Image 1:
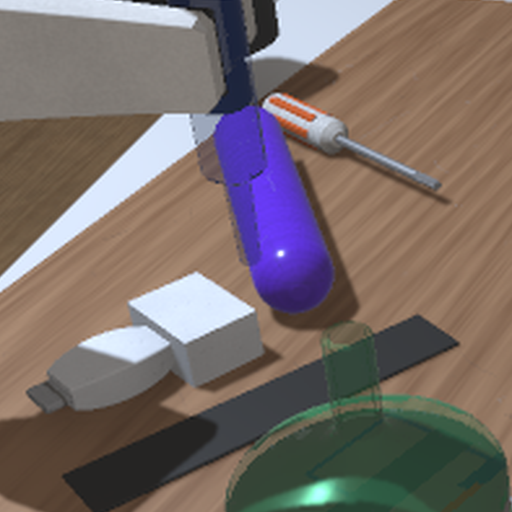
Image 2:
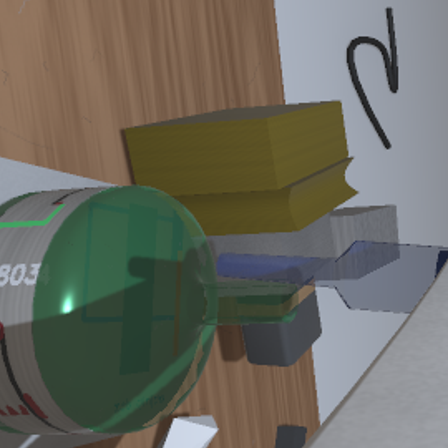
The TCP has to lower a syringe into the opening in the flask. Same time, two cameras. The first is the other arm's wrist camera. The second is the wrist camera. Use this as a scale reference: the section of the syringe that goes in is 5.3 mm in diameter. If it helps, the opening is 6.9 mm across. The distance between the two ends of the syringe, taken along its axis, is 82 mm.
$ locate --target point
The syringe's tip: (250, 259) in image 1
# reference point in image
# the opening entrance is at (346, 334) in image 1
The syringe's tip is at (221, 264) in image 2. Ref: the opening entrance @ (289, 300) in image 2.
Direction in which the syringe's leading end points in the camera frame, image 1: [-0.04, 0.75, 0.66]
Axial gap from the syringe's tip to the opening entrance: 2.8 mm
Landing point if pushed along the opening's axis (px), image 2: (207, 265)
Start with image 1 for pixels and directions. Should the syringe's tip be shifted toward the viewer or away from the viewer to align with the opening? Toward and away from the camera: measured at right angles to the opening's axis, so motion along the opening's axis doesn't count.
Toward
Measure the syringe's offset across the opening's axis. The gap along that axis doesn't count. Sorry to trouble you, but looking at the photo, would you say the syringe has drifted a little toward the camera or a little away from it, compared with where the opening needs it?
away
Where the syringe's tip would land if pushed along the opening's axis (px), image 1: (252, 271)
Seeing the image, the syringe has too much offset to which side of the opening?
The left
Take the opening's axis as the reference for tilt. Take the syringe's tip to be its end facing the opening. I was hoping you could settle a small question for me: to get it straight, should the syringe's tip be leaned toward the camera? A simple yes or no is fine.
Yes
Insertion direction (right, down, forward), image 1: [0.02, 0.85, 0.52]
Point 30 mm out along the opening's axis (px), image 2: (420, 295)
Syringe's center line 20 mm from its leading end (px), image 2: (333, 272)
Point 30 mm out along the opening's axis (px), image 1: (325, 192)
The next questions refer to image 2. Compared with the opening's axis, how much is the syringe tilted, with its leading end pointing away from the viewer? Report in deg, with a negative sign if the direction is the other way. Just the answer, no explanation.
-8
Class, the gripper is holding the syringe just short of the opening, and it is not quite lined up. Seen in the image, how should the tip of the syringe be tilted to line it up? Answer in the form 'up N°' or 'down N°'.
down 7°
